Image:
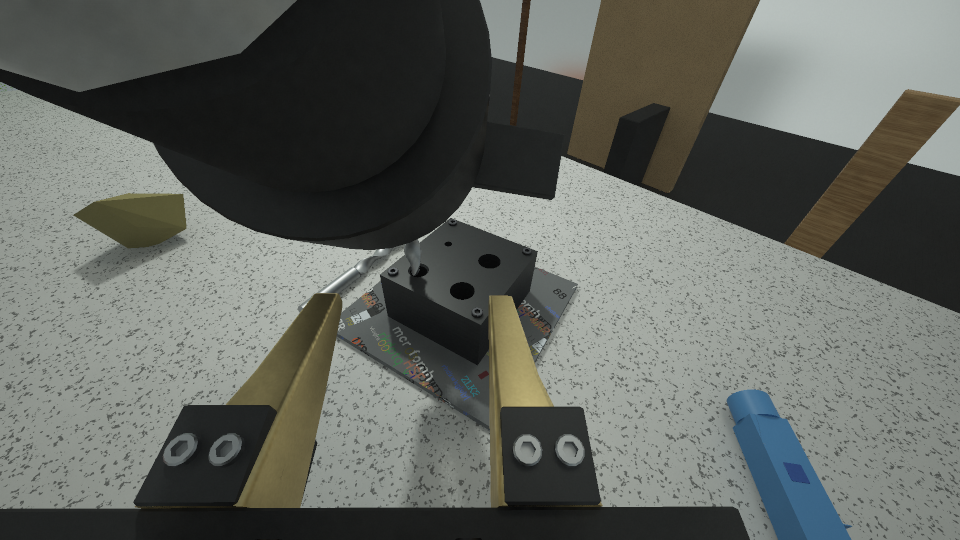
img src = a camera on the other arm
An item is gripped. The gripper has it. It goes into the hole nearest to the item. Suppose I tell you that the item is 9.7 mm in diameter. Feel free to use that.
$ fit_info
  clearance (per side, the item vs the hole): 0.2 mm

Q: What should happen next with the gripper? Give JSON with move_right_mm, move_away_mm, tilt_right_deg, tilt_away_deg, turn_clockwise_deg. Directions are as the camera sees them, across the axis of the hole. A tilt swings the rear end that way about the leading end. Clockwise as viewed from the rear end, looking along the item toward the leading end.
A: {"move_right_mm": 1.8, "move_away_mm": 1.4, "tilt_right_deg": 2, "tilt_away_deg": -8, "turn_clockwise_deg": 0}
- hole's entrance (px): [418, 270]
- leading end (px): [415, 270]
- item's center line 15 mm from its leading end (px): [412, 249]
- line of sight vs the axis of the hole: 48°
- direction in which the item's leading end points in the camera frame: [0.01, 0.83, 0.56]
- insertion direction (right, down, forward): [-0.05, 0.75, 0.66]
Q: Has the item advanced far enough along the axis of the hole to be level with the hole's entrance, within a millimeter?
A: yes
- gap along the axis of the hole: 0.9 mm
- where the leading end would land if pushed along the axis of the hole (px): [415, 272]
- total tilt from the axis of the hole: 8°
